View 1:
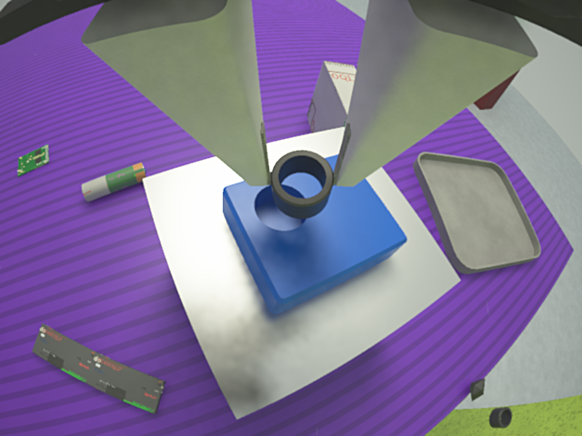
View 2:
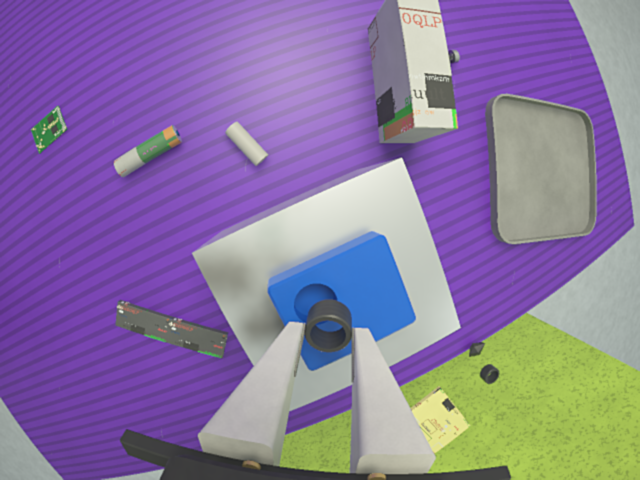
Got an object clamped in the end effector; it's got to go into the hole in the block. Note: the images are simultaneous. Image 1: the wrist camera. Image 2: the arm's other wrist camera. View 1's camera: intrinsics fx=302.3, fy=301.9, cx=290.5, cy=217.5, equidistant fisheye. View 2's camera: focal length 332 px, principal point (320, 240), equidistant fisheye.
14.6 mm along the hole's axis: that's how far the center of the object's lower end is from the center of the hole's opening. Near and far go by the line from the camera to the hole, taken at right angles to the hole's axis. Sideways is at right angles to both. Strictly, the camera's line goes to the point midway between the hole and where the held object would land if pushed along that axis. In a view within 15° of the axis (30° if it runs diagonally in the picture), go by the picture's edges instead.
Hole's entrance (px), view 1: (281, 206)
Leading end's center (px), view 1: (301, 191)
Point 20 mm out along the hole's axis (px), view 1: (290, 177)
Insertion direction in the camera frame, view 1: [-0.19, 0.51, 0.84]
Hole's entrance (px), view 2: (316, 304)
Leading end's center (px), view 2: (329, 318)
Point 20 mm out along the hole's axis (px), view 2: (321, 317)
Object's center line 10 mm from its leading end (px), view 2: (328, 329)
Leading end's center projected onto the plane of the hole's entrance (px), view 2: (325, 308)
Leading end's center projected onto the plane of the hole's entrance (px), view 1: (293, 211)
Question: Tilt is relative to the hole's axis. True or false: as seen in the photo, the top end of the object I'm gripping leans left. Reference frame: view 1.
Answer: True
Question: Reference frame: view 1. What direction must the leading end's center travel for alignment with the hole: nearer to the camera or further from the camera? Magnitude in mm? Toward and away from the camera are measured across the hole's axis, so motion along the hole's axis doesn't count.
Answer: Further, 0.7 mm
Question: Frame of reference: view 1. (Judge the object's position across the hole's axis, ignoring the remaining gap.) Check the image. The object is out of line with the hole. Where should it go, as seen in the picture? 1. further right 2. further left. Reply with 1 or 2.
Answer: 2
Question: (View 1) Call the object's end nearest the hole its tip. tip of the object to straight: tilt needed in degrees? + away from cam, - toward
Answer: -16°
